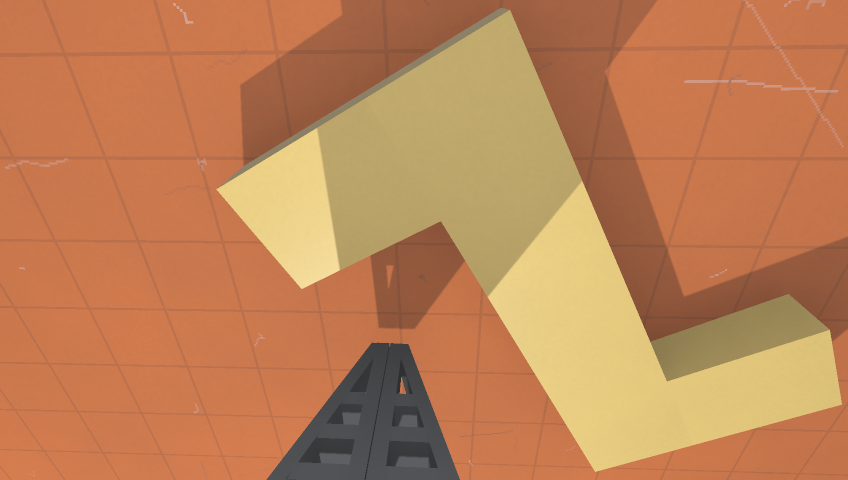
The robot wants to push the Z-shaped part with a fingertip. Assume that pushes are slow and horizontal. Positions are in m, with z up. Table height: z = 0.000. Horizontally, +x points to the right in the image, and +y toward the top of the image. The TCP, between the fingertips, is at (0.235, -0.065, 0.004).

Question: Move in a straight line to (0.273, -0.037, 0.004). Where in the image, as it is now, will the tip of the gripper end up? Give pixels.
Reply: (581, 249)

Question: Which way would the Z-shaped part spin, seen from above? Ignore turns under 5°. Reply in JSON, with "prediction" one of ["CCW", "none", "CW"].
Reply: {"prediction": "CW"}

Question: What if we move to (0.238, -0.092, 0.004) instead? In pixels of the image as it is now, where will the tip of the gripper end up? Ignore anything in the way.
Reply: (406, 429)
